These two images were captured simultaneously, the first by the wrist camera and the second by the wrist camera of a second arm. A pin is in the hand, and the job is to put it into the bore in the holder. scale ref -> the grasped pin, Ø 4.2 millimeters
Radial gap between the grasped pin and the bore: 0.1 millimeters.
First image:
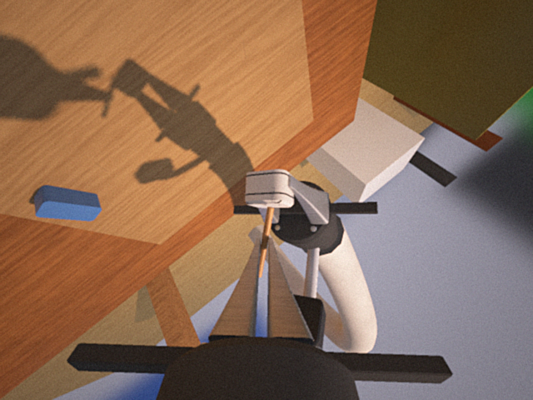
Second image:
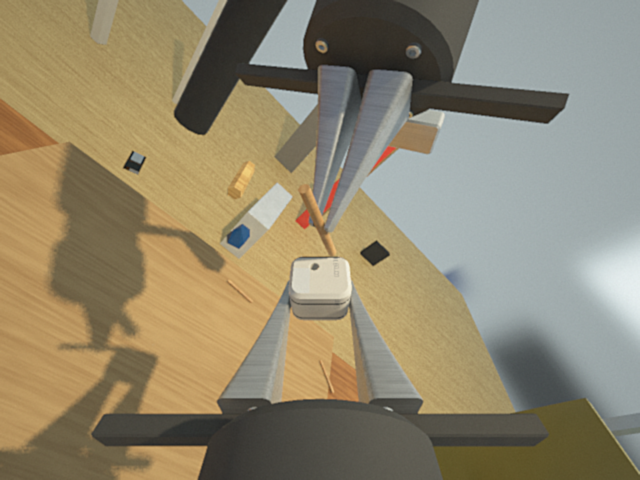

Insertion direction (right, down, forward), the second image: [0.00, 0.72, 0.69]
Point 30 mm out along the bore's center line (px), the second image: [313, 218]
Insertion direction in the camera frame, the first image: [0.04, -0.99, 0.15]
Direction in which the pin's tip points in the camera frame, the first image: [0.17, -0.97, -0.16]
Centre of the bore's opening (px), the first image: [262, 204]
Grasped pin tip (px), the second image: [332, 252]
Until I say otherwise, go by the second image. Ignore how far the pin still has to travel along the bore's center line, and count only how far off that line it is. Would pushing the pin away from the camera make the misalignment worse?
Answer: Yes
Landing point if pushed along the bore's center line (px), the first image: [270, 203]
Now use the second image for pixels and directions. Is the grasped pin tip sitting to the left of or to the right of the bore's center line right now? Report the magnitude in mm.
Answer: 9 mm right
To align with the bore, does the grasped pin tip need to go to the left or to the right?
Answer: Left
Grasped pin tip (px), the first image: [270, 207]
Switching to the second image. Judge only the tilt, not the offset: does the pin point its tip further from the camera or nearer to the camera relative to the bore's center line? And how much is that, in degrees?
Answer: 14 degrees further
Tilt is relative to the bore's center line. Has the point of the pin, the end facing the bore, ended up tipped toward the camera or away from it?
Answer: Away from it
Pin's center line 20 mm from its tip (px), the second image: [322, 230]
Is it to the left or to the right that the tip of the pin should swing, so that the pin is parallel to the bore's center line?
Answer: Left
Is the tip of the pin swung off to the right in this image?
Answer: Yes.
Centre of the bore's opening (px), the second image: [314, 266]
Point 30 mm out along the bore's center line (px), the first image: [261, 251]
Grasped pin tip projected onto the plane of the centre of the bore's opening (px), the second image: [331, 256]
